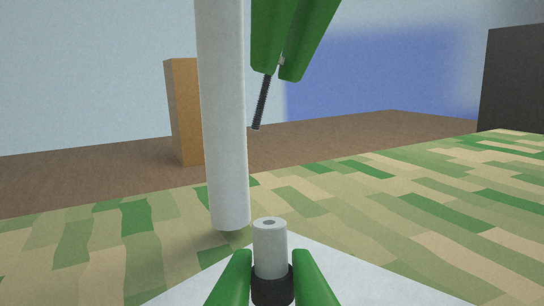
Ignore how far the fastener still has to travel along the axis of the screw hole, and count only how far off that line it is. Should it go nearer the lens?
Yes

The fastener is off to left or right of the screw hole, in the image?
Left

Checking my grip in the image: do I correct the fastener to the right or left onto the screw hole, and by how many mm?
Right, 2.8 mm

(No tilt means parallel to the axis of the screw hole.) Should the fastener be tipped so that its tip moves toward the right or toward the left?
Its tip should move toward the right.
